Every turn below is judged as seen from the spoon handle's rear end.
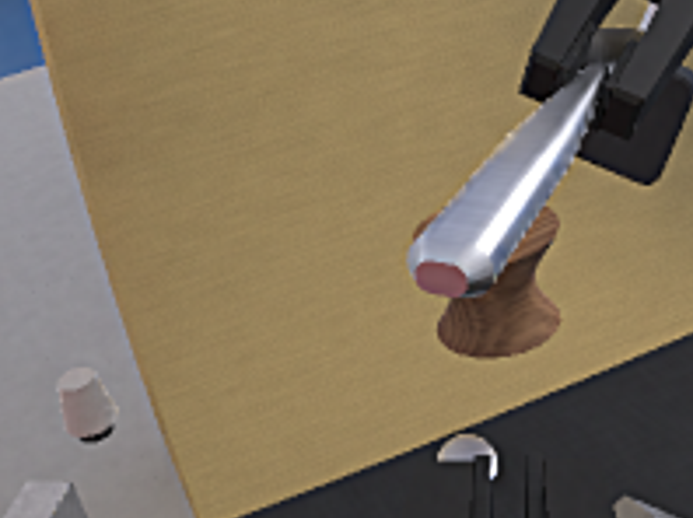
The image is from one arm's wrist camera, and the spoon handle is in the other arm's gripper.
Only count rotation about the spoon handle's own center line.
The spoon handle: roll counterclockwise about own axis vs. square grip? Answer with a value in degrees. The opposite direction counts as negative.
-18
